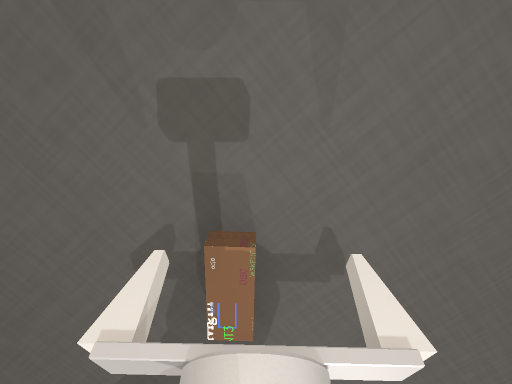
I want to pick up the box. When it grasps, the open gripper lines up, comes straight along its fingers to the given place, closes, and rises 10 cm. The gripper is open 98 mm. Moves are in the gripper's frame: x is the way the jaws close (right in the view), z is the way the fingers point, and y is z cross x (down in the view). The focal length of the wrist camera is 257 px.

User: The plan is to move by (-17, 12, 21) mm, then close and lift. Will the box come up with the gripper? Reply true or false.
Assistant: true

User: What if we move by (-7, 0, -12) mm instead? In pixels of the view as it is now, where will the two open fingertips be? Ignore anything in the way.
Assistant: (147, 276) and (341, 280)

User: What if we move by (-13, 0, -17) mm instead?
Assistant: (131, 285) and (330, 289)

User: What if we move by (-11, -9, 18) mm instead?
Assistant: (152, 218) and (324, 221)

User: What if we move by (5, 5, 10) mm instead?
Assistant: (182, 246) and (350, 249)

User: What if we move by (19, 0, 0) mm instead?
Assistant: (201, 256) and (383, 260)

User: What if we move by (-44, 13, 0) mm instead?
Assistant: (95, 266) and (265, 270)
